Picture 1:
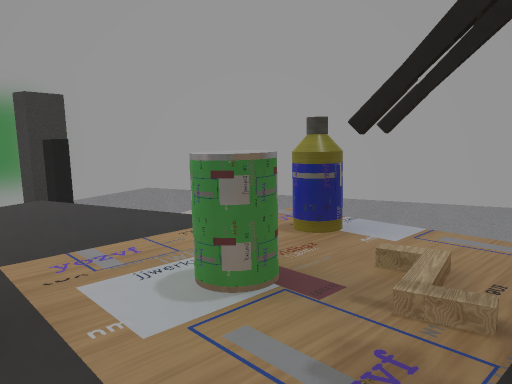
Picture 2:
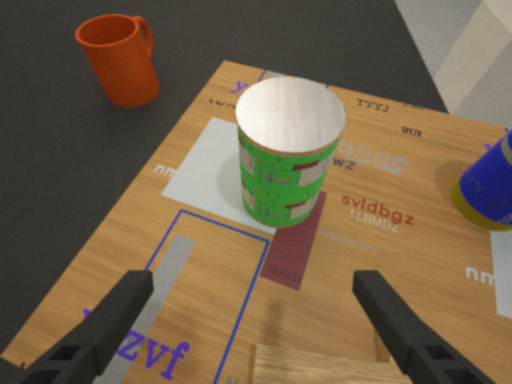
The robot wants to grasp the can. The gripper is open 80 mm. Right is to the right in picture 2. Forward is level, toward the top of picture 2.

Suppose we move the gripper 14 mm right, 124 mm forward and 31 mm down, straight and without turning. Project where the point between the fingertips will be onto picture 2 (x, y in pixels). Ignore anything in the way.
(272, 121)

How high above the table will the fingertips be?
94 mm

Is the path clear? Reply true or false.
false
